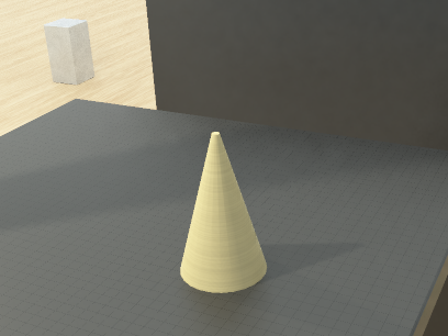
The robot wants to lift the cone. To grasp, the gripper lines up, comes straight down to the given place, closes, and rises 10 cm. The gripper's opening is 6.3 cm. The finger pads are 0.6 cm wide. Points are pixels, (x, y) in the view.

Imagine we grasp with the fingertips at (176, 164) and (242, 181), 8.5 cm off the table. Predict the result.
It's held firmly, and lifts cleanly.
